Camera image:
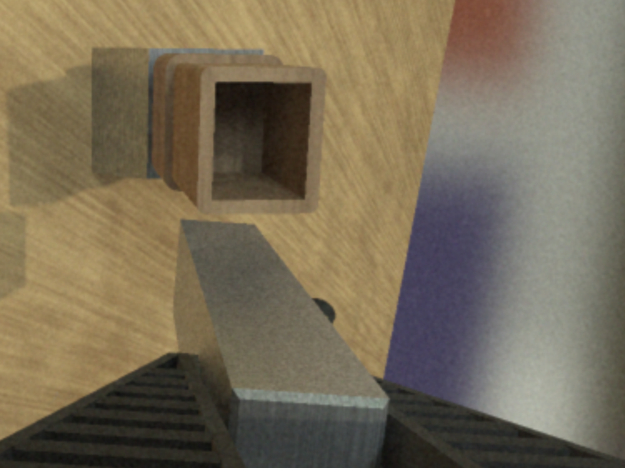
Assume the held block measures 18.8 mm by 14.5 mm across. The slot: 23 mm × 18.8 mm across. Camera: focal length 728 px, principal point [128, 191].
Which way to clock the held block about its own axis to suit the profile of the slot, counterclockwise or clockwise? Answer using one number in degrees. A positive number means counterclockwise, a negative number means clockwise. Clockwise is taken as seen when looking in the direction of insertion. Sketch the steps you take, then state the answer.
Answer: Across its leading end, its midline runs from [179, 264] to [245, 269]
Matched to the slot, that would run from [179, 266] to [246, 267]
So it's rolled about 3° clockwise
Answer: 3
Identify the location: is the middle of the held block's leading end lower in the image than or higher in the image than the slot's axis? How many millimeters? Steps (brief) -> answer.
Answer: Leading end at [212, 267], slot at [261, 142]
Gap along the axis ≈ 1.0 mm
Pushed straight in, it lands at [211, 265]
Its miss has a component of 122.9 px down in the image
Scale that way ≈ 4.98 px/mm
Offset = 122.9 / 4.98 = 24.7 mm
Answer: Lower, 24.7 mm
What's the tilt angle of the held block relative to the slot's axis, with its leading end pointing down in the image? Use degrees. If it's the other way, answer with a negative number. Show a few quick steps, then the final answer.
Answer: Leading end at [212, 267]
50 mm back along its center line: [254, 371]
If it were straight, that would be at [290, 380]
The difference has a component of 9.7 px up in the image
At about 7.16 px/mm, that's 9.7 / 7.16 = 1.4 mm
Its rear end leans asin(1.4 / 50) = 2° that way, so its leading end points down in the image
Answer: 2
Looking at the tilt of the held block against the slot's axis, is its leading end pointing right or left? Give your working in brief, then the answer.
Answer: Leading end at [212, 267]
50 mm back along its center line: [254, 371]
If it were straight, that would be at [290, 380]
The difference has a component of 35.9 px left
At about 7.53 px/mm, that's 35.9 / 7.53 = 4.8 mm
Its rear end leans asin(4.8 / 50) = 6° that way, so its leading end points right
Answer: Right
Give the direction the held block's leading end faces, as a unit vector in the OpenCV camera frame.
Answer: [0.01, -0.17, 0.99]
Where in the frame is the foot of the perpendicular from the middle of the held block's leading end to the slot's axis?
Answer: [262, 142]
